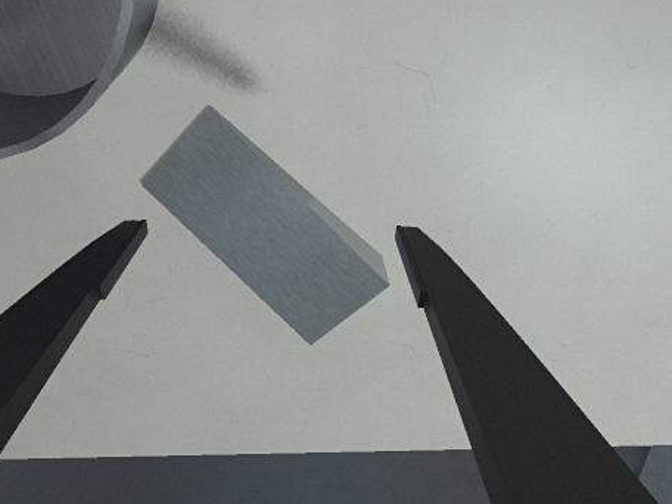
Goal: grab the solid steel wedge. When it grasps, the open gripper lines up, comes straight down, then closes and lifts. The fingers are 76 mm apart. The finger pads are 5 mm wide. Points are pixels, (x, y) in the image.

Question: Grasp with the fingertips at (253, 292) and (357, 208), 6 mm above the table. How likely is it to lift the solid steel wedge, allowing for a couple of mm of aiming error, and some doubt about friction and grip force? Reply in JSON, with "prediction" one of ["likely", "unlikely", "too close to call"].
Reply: {"prediction": "likely"}
